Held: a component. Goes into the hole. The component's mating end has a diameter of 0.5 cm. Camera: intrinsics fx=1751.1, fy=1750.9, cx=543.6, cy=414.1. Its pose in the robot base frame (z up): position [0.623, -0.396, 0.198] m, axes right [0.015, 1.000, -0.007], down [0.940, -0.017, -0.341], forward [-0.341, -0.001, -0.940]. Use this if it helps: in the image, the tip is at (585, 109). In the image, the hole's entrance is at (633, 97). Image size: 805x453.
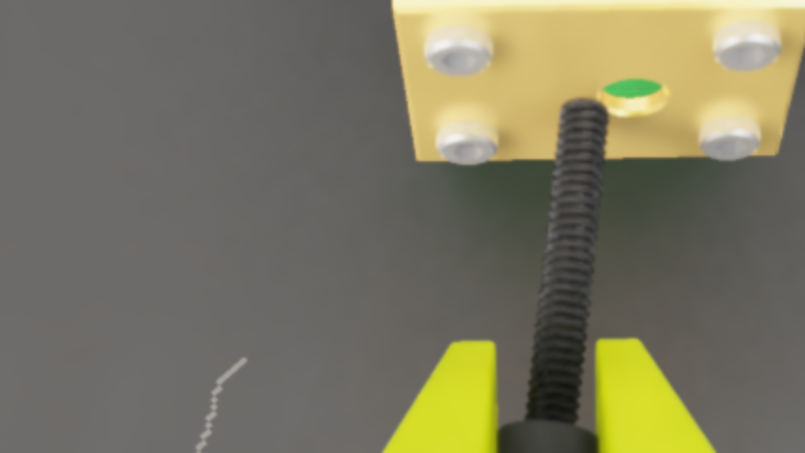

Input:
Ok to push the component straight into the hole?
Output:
Not yet. Tilt the component's rear end 6.8° right, pivoting on its tip. Shift the component 4.6 mm right and 1.2 mm towards the camera. Then push it straight in.
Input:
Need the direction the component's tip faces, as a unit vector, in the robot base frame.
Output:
[-0.99, 0.12, -0.01]
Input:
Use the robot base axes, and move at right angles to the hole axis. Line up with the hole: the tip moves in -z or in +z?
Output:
+z
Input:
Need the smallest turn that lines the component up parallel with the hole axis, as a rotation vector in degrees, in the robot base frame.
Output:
[0, 0, 7]
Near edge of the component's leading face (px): (584, 96)
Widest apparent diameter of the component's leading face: 49 px
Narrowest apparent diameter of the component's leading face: 25 px
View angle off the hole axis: 59.9°
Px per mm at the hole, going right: 10.4
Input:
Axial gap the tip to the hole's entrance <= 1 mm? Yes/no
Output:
Yes
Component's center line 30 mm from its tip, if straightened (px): (592, 399)
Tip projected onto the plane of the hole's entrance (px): (585, 105)
